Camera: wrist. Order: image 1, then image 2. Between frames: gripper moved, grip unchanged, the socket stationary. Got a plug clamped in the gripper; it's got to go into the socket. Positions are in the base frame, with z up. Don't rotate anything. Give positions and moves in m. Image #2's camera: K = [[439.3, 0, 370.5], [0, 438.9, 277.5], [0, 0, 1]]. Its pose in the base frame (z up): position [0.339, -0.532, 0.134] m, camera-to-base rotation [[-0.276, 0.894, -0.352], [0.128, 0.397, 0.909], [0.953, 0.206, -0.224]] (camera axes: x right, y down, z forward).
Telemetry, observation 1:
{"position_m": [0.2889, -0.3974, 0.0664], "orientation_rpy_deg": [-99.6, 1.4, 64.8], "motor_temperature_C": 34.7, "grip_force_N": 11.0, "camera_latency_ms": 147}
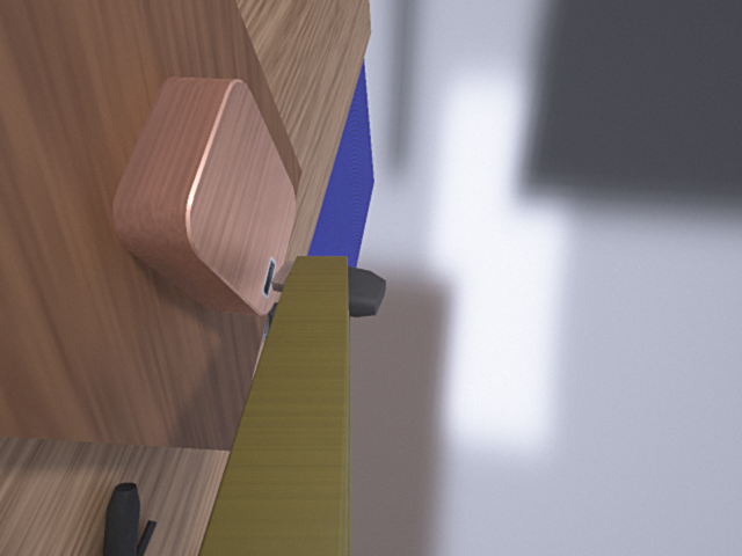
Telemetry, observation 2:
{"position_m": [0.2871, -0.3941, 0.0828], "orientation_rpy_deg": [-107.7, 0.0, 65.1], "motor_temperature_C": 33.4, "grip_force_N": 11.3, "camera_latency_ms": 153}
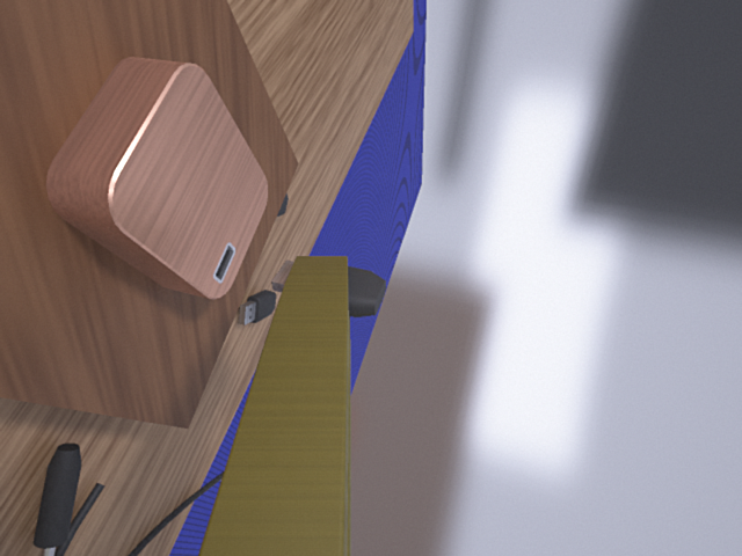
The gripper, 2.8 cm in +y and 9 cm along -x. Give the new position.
[0.1971, -0.3661, 0.0828]

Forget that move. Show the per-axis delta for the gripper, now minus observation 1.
[-0.0018, 0.0033, 0.0164]

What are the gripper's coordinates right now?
[0.2871, -0.3941, 0.0828]
